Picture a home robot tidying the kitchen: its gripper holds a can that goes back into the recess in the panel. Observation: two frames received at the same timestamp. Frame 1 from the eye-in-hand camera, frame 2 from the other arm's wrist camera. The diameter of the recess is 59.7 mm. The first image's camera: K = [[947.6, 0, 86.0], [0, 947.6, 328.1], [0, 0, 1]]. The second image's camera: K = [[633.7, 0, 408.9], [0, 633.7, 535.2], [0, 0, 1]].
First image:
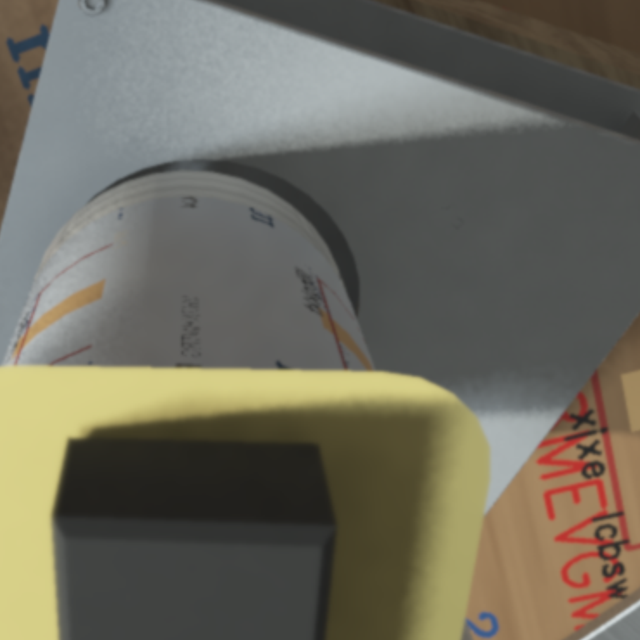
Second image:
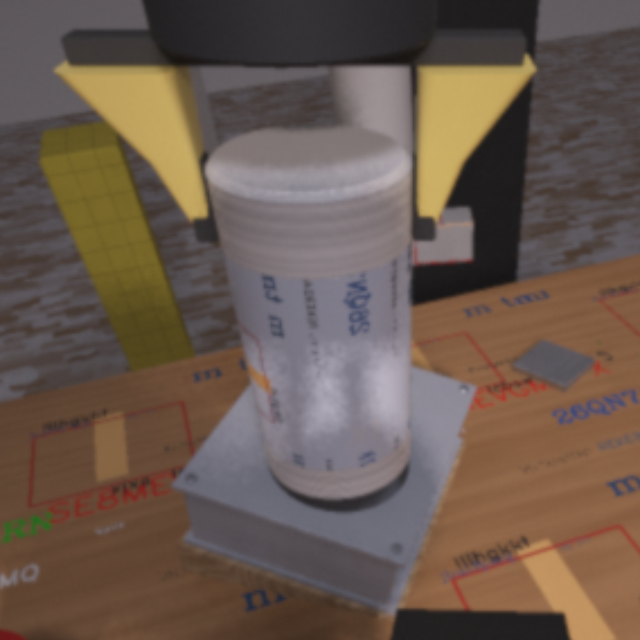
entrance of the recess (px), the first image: (201, 301)
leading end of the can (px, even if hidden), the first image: (185, 317)
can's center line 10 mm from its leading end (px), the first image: (185, 341)
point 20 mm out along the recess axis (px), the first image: (194, 361)
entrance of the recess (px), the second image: (339, 458)
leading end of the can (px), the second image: (339, 452)
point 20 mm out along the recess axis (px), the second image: (342, 422)
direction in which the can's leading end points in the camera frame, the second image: [0.00, 0.66, 0.75]
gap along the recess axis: 6.1 mm
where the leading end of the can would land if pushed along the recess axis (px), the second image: (338, 462)
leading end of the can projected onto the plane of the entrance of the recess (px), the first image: (187, 300)
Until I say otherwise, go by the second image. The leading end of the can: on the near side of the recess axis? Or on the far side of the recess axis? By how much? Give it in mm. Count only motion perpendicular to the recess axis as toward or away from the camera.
2.6 mm to the near side
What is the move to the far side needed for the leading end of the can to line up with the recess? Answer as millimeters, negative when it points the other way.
2.6
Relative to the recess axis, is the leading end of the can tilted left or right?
right
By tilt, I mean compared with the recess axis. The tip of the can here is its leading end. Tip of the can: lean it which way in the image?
Left
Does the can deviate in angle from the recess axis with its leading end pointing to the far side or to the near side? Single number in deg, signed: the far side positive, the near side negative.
-4
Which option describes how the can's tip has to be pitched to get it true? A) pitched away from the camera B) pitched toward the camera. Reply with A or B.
A
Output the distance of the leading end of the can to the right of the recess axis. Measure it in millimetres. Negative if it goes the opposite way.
-0.2
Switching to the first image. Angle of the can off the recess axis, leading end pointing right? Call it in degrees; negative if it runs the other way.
-3
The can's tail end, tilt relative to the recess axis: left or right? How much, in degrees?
3° right
